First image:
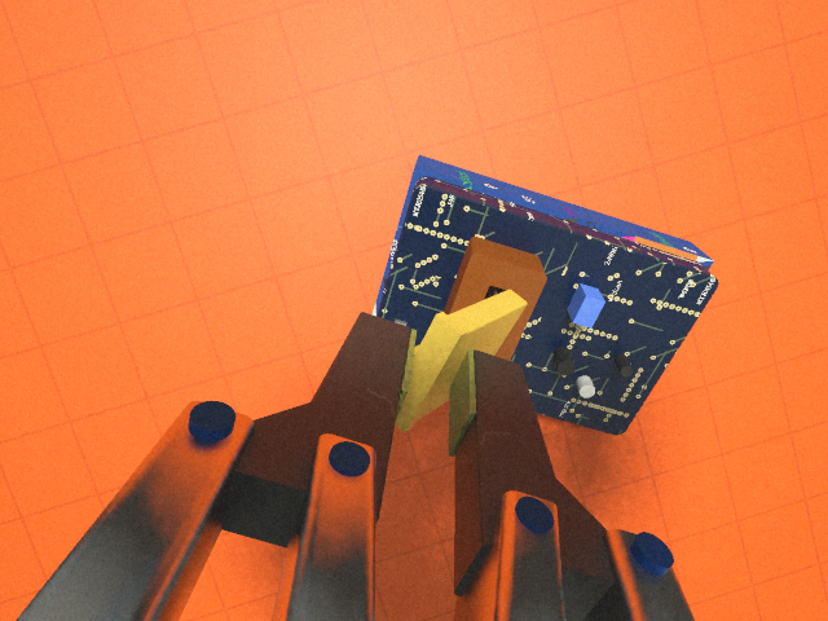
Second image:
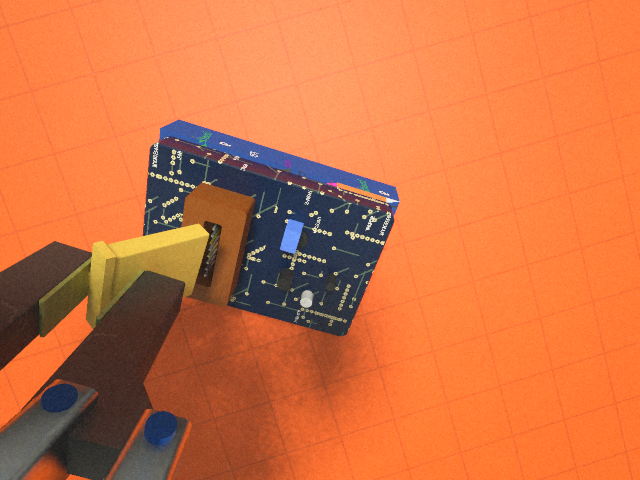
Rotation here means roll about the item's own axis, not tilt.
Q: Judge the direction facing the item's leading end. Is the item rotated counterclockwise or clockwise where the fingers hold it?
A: Counterclockwise

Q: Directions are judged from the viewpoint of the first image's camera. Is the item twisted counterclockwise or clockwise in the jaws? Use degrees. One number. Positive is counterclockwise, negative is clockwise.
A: -5

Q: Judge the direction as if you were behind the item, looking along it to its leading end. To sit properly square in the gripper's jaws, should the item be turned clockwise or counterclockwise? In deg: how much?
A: Counterclockwise, 5°

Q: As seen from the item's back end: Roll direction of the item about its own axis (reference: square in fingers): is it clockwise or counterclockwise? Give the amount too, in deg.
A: Clockwise, 5°
